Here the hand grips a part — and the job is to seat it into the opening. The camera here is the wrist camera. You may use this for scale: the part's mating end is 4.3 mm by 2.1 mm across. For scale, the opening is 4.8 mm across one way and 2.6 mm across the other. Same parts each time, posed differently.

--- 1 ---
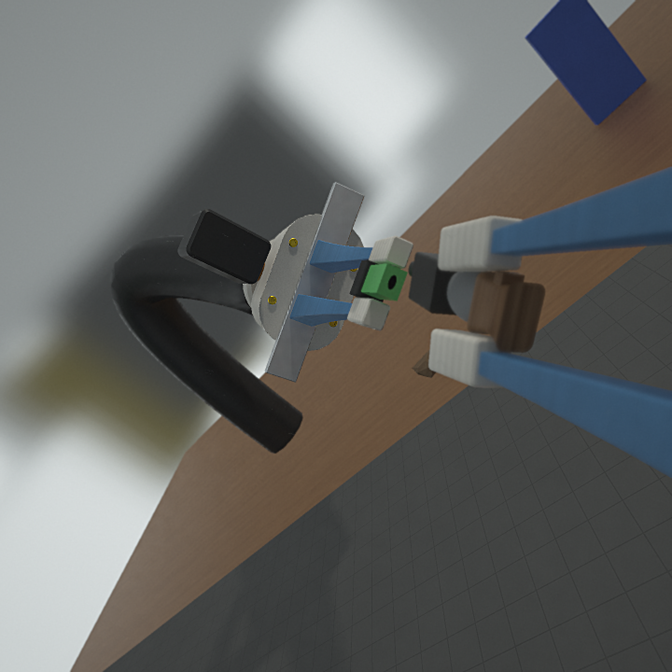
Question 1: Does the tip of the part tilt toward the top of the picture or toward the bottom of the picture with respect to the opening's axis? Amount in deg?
Up, 10.2°
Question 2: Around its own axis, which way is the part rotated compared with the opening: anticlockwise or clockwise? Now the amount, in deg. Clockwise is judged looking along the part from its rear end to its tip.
Anticlockwise, 16.6°
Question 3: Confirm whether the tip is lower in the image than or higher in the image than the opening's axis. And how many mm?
Higher, 4 mm
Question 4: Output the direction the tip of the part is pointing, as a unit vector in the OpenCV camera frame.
[-0.18, -0.29, 0.94]
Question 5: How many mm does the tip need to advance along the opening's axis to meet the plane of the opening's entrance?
12 mm

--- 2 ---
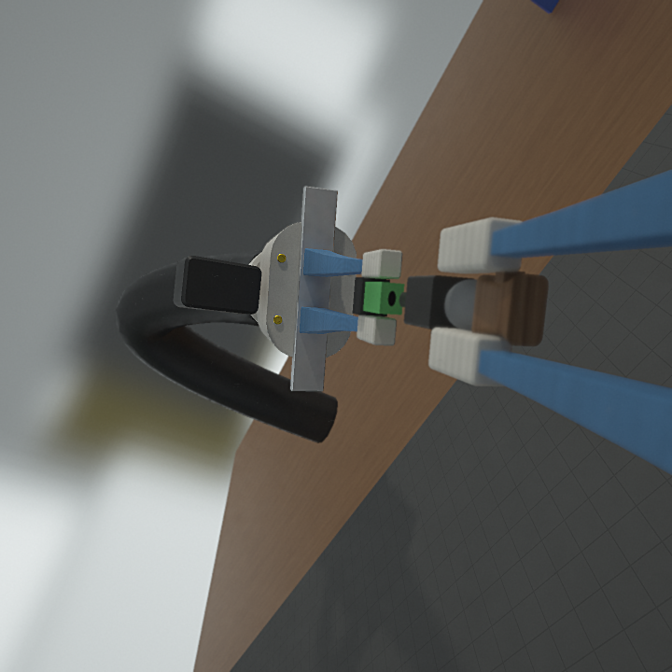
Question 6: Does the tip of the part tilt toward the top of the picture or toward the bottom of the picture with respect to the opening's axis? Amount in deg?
0.0°
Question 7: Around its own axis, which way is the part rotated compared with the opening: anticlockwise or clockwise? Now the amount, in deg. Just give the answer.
0.0°
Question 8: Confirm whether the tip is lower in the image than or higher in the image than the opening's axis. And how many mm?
0 mm
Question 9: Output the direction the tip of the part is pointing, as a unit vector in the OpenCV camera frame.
[-0.25, -0.11, 0.96]
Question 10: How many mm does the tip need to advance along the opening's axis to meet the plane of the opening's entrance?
8 mm

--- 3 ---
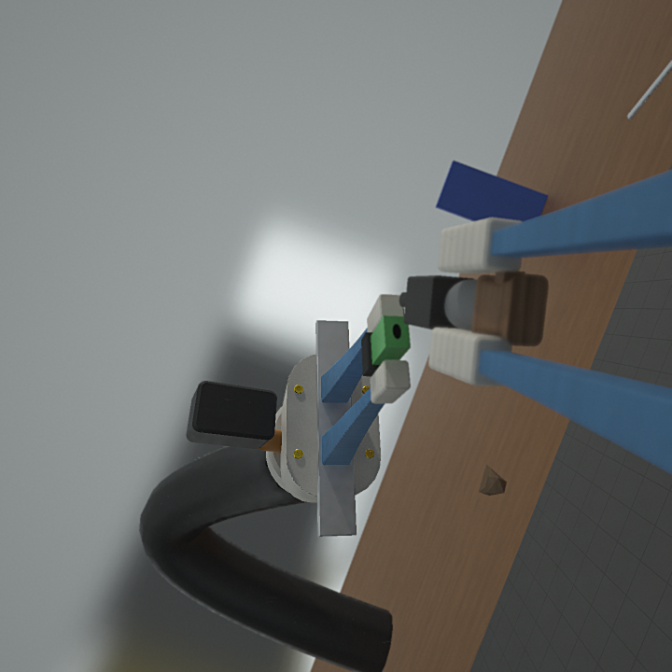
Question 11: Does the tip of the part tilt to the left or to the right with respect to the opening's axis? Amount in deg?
Left, 6.4°
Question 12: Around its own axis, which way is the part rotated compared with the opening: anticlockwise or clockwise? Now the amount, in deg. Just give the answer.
0.0°
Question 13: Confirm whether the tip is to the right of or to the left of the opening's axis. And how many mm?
Right, 1 mm
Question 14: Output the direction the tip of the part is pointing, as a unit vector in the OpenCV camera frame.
[-0.25, -0.11, 0.96]
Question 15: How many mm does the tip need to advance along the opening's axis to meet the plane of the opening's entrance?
3 mm

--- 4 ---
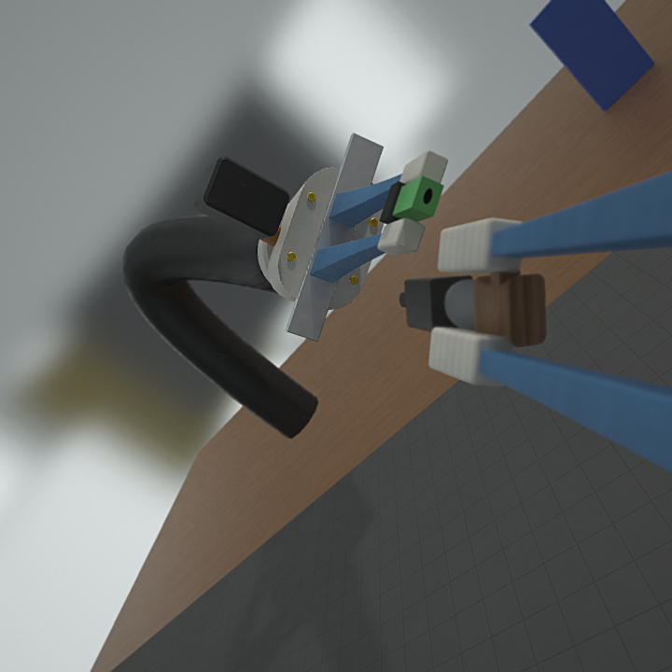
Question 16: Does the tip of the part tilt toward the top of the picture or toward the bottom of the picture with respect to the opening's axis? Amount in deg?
Up, 0.5°
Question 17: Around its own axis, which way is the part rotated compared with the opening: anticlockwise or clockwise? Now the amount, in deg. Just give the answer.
Anticlockwise, 24.3°
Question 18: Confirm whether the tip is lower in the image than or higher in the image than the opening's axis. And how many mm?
Lower, 27 mm
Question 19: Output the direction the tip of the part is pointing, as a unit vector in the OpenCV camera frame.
[-0.25, -0.11, 0.96]
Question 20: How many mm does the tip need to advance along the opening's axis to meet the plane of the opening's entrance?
3 mm

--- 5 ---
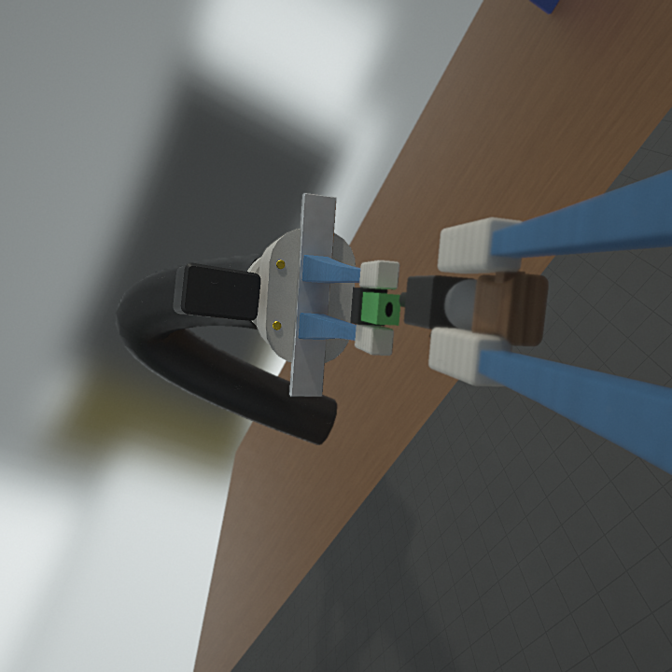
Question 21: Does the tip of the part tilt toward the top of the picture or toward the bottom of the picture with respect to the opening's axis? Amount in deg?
0.0°
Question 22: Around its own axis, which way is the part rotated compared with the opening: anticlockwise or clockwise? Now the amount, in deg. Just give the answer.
0.0°
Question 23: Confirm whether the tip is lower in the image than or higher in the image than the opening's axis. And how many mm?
Higher, 3 mm
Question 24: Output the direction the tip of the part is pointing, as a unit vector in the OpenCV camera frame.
[-0.25, -0.11, 0.96]
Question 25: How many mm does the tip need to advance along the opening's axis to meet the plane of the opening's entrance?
10 mm

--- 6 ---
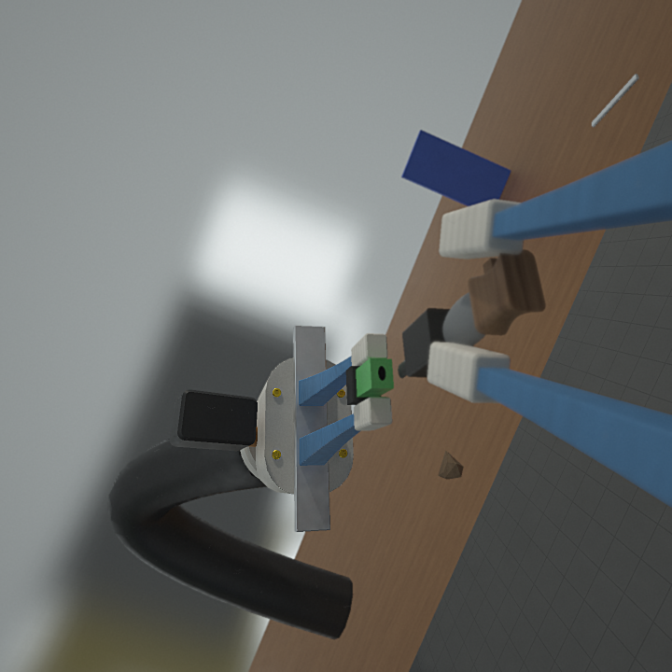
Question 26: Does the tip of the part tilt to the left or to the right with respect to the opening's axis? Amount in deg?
Left, 1.0°
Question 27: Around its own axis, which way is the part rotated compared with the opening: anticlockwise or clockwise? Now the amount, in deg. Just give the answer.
Clockwise, 0.1°
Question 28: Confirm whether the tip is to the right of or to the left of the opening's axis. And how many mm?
Right, 1 mm
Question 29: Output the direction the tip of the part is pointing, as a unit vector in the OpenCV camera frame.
[-0.25, 0.36, 0.90]
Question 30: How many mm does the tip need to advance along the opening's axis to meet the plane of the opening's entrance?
15 mm
